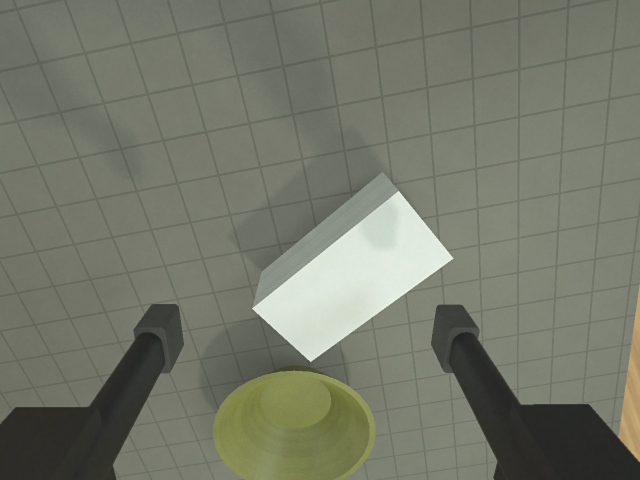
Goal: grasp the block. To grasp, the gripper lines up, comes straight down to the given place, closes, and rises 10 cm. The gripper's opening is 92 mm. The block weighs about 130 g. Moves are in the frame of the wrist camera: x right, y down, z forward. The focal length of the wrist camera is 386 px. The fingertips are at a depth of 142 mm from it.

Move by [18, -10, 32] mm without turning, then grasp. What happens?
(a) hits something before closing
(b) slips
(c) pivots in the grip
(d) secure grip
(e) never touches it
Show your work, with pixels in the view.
Open fingertips: [248, 287] and [452, 288]
Their height above the table: 46 mm
Way in: clear.
Between the pads: nothing. They close 7 mm short of it.
Answer: e

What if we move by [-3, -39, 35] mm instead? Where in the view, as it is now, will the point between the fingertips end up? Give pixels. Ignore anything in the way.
[303, 224]

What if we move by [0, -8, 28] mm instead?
[310, 292]
